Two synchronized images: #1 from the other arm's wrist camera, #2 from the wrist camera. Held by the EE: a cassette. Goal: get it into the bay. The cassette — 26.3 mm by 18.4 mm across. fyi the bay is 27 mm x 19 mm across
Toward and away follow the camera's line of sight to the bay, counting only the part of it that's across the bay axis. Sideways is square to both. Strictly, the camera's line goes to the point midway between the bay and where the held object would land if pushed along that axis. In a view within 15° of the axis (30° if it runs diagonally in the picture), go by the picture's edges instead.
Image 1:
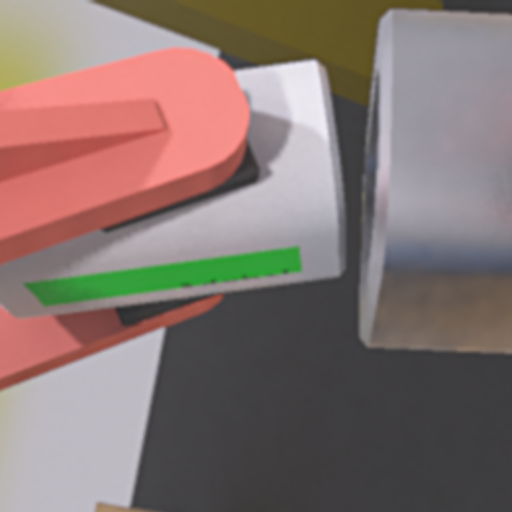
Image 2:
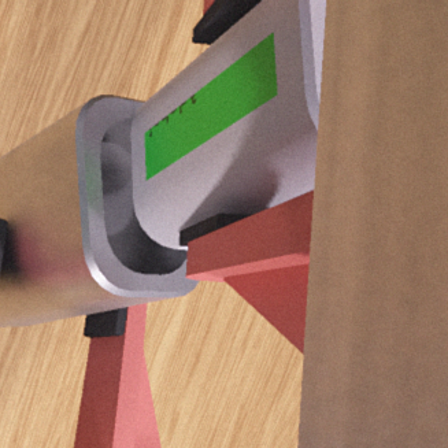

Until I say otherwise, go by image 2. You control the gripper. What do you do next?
Tilt the cassette's tail end 6 deg down in the image and 8 deg away from the camera, pivoting on its tip. Twist it 4 deg counterclockwise, as seen from its tail end. Move the cassette 1.5 mm down in the image and 4.6 mm towards the camera. Then push it straight in.
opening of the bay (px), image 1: (369, 193)
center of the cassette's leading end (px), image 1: (334, 174)
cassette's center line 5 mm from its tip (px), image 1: (290, 180)
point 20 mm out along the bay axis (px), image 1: (183, 184)
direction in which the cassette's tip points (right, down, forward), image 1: [0.99, -0.14, 0.01]
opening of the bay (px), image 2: (147, 196)
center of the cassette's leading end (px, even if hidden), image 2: (177, 174)
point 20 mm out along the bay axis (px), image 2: (238, 160)
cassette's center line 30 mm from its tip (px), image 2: (309, 93)
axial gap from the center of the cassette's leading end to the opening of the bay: 3.8 mm
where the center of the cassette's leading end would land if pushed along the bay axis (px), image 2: (162, 181)
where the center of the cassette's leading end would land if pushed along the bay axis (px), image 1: (368, 176)
